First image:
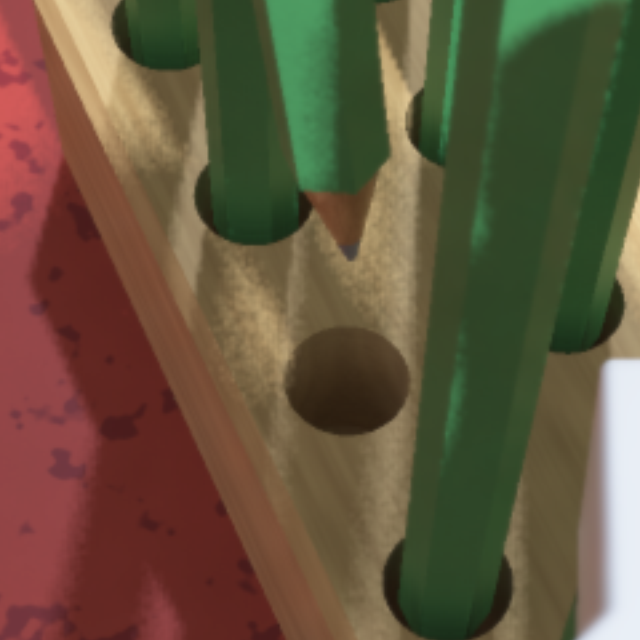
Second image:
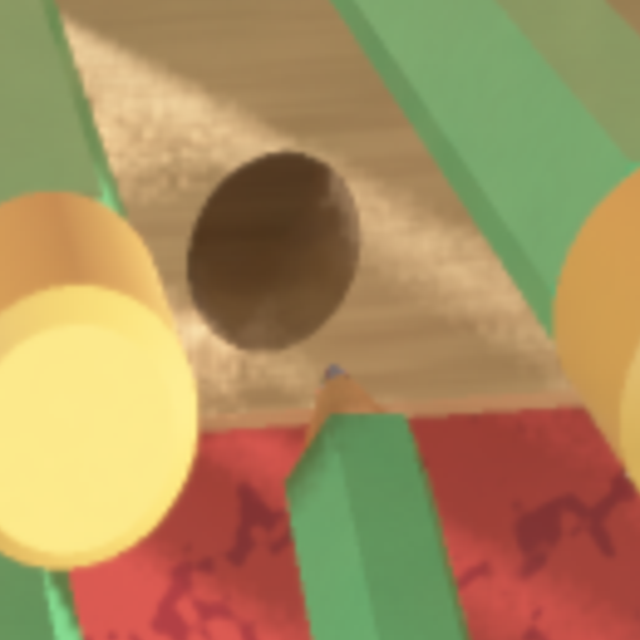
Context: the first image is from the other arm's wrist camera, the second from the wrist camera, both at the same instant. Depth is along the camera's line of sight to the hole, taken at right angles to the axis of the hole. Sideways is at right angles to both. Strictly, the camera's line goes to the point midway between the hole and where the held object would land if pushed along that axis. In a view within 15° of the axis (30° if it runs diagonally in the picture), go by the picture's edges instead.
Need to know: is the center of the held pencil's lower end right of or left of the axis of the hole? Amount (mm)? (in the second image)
Right, 0.4 mm
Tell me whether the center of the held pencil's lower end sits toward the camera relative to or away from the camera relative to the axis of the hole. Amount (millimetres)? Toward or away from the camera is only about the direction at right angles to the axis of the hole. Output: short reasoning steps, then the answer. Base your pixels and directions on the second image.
The second image: leading end at (332, 371), hole at (273, 255)
The first image: leading end at (351, 257), hole at (347, 380)
Let g be the gap along the axis, d the offset away from the second image's camera, and s the offset to the right in the second image
s ≈ 0.4 mm
In the second image it looks 8.8 mm out along the axis: 0.33 g + 0.94 d = 8.8
In the first image it looks 12.2 mm out along the axis: 0.51 g - 0.71 d - 0.48 s = 12.2
Solving: g = 25.1 mm, d = 0.6 mm
=> Away, 0.6 mm
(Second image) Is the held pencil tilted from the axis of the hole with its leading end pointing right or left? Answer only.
Right
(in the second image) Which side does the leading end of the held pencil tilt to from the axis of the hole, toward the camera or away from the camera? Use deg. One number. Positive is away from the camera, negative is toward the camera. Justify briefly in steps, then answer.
If it were straight, the held pencil would be seen about 22° from end-on
It's seen about 25° from end-on
Its tail end leans 25 - 22 = 3° away from the camera, so its leading end points toward the camera
=> -3
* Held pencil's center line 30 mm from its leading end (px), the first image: (320, 48)
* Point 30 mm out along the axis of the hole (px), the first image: (352, 220)
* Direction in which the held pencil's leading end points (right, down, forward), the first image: [0.08, 0.38, 0.92]
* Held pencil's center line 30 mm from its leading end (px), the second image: (379, 584)
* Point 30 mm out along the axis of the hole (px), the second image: (336, 392)
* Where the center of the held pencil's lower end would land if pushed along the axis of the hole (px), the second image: (281, 259)
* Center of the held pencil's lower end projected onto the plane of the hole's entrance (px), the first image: (346, 385)
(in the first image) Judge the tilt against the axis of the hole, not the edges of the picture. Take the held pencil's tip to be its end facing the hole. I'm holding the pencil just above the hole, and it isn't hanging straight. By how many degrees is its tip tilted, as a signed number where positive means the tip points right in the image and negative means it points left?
6°
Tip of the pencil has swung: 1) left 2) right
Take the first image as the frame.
2
